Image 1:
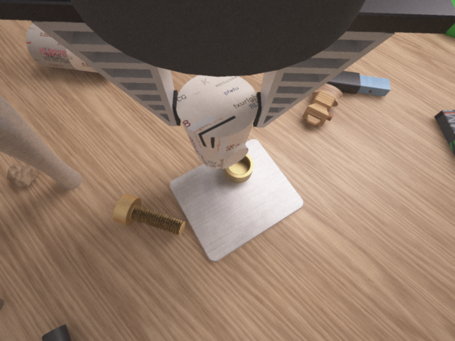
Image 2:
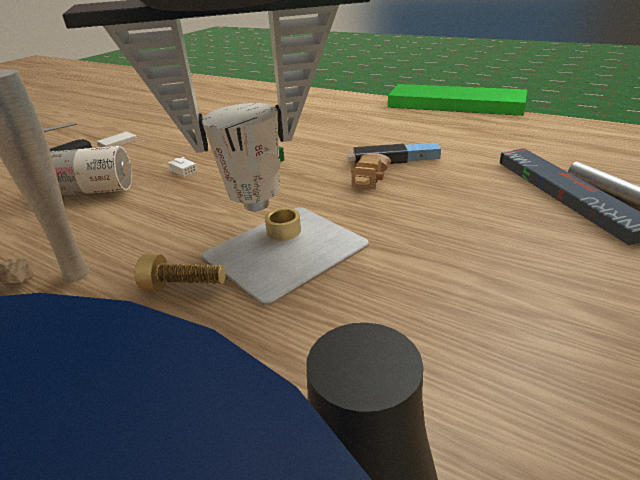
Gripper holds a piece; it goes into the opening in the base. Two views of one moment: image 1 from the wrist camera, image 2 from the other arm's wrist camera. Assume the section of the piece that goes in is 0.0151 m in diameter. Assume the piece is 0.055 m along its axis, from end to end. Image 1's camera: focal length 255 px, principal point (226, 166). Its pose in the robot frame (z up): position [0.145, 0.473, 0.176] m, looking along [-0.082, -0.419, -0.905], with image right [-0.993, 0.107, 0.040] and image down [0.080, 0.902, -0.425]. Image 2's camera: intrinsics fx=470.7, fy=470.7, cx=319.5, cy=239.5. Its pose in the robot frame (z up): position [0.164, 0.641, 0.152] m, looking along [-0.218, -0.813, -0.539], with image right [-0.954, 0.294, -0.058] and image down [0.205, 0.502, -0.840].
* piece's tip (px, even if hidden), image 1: (219, 154)
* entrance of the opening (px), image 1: (239, 163)
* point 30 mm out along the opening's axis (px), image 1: (243, 142)
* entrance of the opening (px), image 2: (282, 216)
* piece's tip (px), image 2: (256, 205)
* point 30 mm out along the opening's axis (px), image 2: (276, 170)
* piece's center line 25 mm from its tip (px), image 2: (249, 166)
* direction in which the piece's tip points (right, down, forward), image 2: [0.09, 0.83, 0.54]
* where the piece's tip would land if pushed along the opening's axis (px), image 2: (258, 217)
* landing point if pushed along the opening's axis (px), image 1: (219, 160)

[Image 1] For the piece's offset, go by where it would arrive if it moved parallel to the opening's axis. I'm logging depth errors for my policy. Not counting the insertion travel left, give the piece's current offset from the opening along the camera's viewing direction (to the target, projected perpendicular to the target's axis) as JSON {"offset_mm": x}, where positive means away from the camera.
{"offset_mm": 1.2}

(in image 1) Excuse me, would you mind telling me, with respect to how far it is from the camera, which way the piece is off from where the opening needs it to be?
Too far from the camera

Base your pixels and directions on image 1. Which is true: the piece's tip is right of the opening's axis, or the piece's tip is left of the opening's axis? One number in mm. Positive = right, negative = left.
-14.1

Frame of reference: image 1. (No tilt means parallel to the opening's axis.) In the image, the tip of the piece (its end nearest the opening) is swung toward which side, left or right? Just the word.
right

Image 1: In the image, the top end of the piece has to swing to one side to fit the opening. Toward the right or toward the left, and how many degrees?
Toward the right, 2°

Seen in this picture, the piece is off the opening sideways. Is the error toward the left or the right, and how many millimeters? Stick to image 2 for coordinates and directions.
Toward the left, 14.0 mm
